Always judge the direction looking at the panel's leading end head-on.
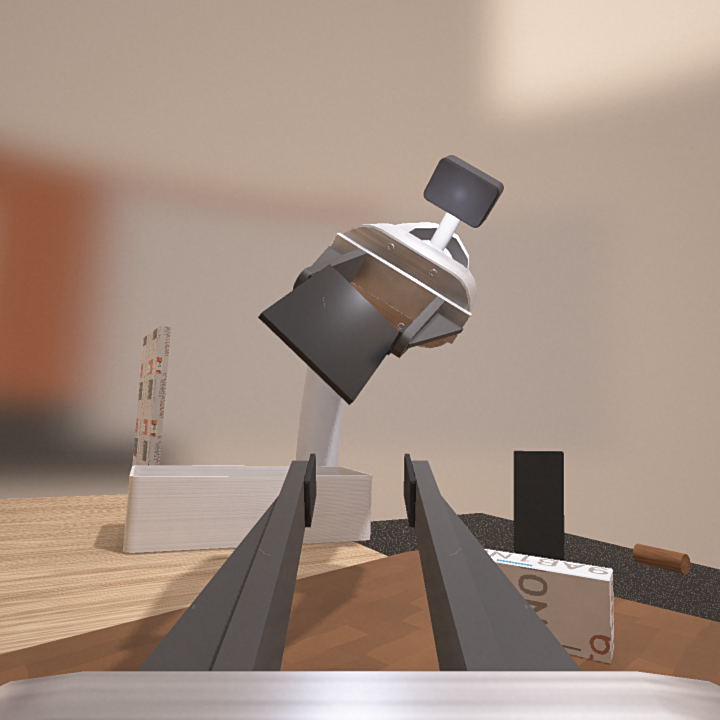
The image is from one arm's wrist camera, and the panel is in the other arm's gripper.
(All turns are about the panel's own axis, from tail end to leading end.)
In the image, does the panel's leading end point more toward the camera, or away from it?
Toward
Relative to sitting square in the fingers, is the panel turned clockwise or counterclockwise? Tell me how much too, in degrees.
15° clockwise
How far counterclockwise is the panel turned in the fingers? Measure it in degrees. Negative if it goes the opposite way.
-15
